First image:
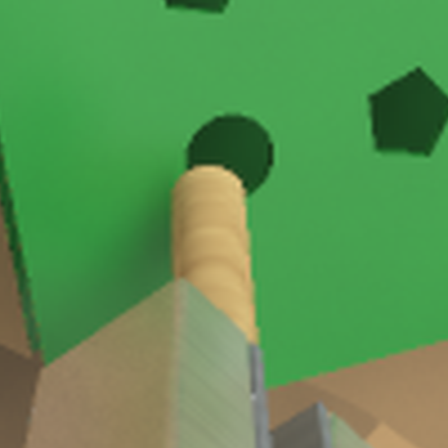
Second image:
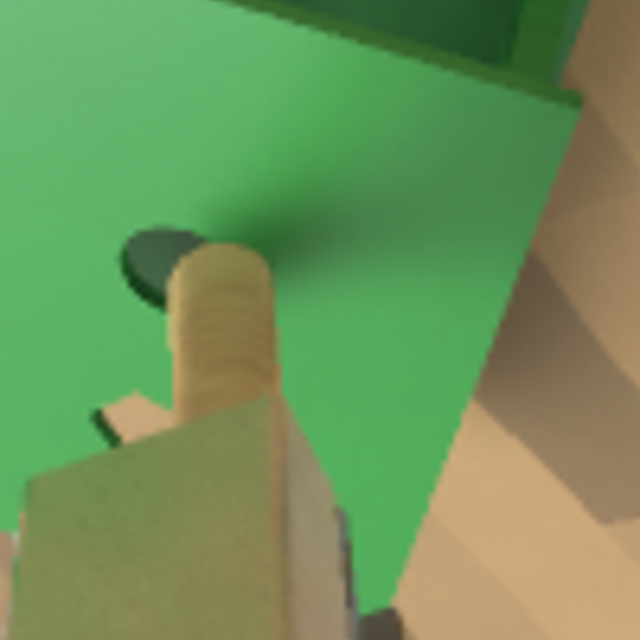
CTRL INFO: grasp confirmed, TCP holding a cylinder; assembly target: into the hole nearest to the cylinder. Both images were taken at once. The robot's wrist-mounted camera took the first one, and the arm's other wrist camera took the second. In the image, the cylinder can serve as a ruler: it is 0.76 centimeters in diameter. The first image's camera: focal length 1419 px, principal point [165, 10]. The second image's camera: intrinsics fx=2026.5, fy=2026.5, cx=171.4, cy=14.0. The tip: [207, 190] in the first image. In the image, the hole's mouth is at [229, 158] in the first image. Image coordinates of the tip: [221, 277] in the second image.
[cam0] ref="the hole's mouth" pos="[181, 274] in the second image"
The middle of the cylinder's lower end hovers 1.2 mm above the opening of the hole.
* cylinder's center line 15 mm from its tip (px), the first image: [212, 283]
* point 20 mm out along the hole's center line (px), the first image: [289, 226]
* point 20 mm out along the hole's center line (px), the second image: [97, 484]
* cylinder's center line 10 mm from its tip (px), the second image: [225, 363]
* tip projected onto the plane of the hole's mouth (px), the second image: [225, 266]
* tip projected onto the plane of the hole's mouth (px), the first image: [204, 186]

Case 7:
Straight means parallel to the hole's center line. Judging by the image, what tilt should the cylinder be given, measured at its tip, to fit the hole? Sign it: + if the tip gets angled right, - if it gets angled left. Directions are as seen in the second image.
14°

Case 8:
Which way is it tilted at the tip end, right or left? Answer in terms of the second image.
left

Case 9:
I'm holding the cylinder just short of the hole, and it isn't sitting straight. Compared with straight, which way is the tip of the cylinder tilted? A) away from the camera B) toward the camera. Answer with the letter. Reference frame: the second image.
A

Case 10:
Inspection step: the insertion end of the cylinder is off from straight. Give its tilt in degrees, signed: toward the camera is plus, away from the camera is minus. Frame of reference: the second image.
-16°

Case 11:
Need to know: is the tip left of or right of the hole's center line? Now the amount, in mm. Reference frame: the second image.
right, 3 mm

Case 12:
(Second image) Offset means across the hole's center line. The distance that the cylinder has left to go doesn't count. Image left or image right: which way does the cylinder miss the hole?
Image right

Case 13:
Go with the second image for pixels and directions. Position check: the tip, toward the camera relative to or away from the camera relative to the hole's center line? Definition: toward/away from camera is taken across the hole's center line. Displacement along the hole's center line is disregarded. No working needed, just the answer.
toward

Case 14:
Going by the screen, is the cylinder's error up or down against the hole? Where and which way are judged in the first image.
The error is down on the screen.

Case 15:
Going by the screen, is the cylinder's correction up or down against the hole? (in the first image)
The correction is up on the screen.
